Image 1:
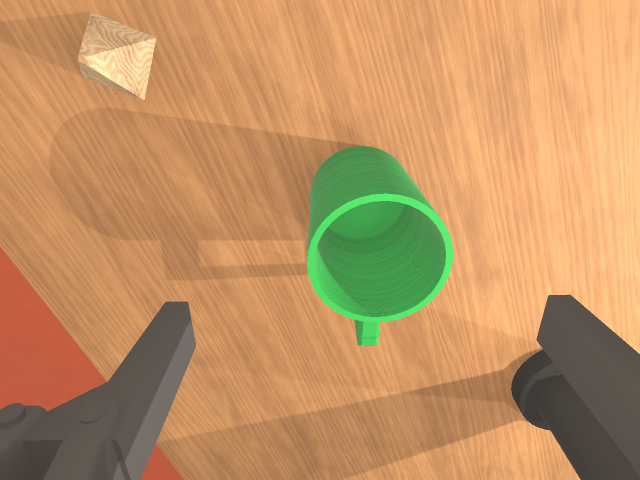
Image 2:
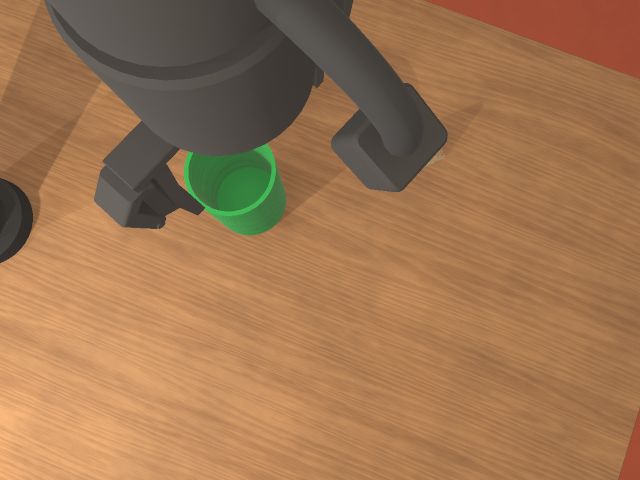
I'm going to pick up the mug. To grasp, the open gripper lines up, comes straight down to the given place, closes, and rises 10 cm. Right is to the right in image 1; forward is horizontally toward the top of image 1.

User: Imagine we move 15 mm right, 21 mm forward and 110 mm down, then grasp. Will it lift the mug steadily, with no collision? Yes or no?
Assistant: No

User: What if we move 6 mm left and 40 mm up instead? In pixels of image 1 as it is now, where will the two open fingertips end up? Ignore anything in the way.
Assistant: (101, 455) and (618, 446)

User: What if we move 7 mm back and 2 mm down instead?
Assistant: (197, 339) and (532, 333)
